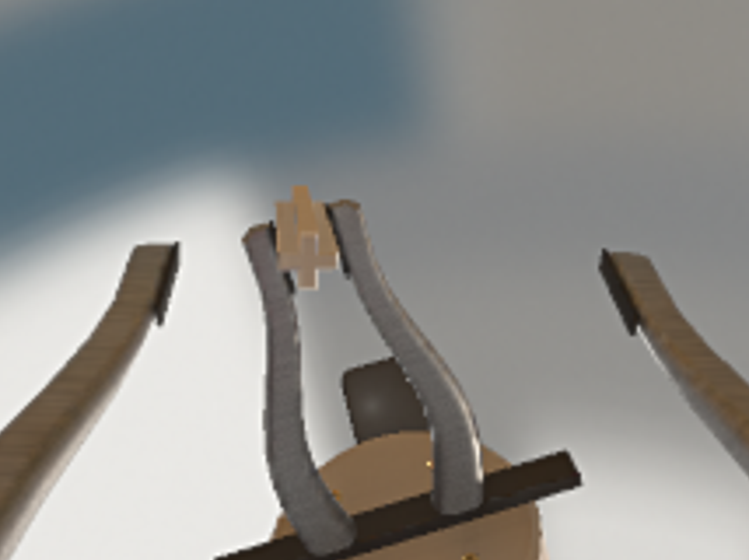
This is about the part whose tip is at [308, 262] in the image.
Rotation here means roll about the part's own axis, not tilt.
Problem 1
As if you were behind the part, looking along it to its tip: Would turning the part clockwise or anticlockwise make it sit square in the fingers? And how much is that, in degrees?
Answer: clockwise, 18°
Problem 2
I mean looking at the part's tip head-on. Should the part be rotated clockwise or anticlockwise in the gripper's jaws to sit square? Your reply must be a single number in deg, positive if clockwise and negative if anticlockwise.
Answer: -18
